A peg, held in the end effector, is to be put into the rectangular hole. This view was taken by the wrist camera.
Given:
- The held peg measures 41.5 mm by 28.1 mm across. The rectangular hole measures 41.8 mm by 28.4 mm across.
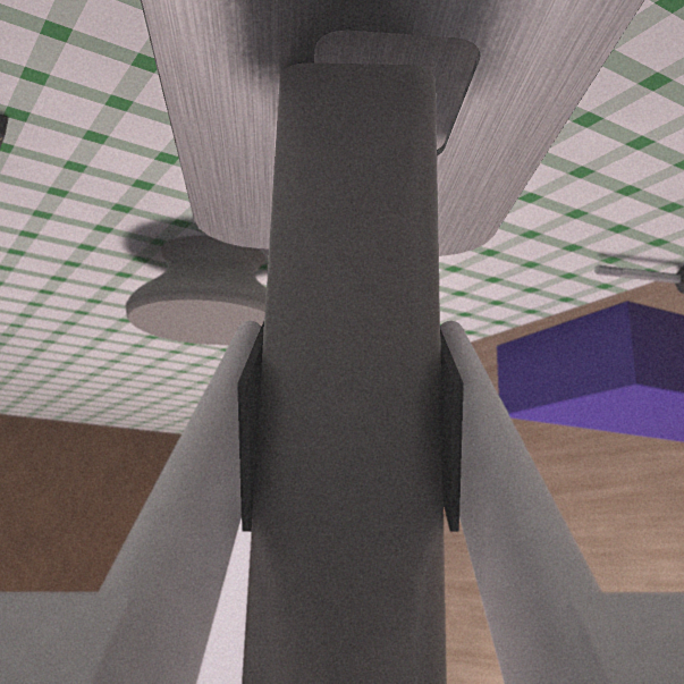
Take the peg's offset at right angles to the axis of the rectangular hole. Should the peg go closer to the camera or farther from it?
Closer
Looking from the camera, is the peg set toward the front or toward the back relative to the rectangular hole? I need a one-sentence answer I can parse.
It is set toward the back.
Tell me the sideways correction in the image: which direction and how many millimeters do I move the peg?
Right, 5.7 mm
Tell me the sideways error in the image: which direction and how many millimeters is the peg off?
Left, 5.7 mm
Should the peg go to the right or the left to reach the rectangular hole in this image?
The right
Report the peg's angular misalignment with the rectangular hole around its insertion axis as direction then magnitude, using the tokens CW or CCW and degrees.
CCW 5
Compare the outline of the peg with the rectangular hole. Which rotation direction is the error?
Counterclockwise
